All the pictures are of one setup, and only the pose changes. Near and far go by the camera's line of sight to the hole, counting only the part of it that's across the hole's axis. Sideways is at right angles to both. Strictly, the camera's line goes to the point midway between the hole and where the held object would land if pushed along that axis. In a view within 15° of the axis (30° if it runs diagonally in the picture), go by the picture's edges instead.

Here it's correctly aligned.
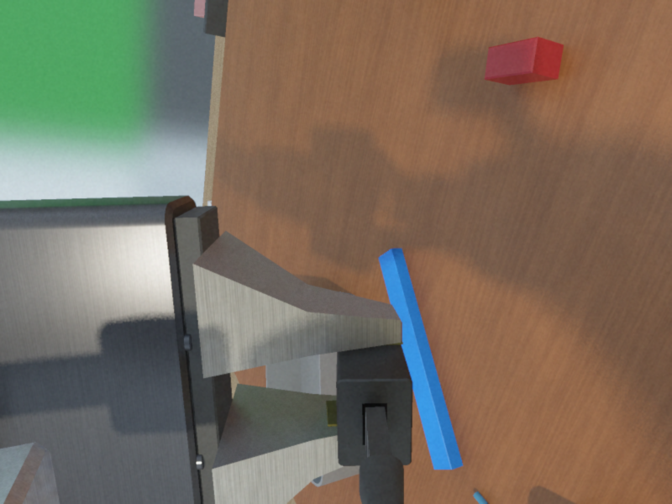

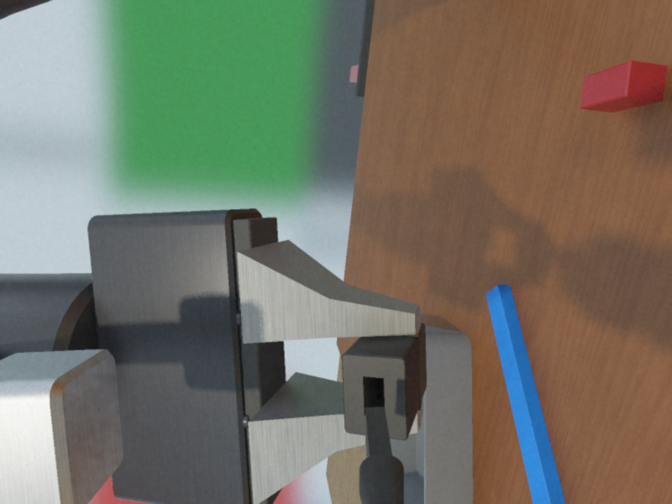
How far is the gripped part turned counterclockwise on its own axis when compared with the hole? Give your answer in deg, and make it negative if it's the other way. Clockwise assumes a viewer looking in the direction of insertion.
-2.4

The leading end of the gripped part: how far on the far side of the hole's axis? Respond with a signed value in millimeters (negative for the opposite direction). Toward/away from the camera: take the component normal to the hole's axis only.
-2.0

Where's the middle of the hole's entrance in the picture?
(373, 397)

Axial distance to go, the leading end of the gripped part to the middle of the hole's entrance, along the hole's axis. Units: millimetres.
15.0 mm

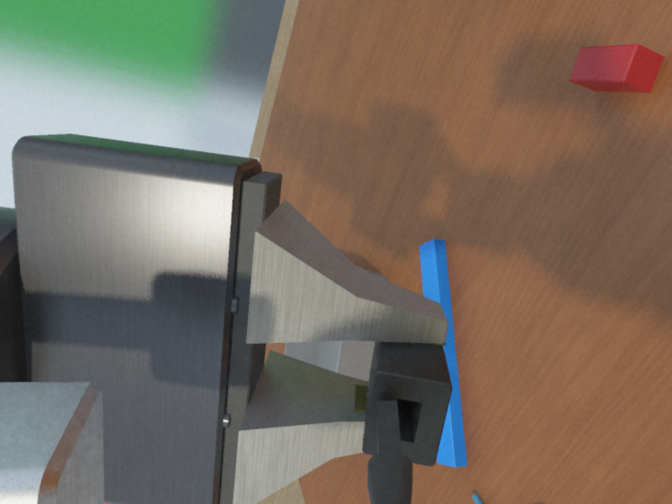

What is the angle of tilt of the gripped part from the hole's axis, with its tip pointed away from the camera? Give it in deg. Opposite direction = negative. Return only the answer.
-0.5

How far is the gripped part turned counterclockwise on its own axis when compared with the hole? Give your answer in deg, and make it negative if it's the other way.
8.9

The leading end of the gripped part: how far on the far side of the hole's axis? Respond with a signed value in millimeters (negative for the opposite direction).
-0.8

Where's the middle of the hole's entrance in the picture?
(405, 420)

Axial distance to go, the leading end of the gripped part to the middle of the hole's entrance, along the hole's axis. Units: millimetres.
0.3 mm
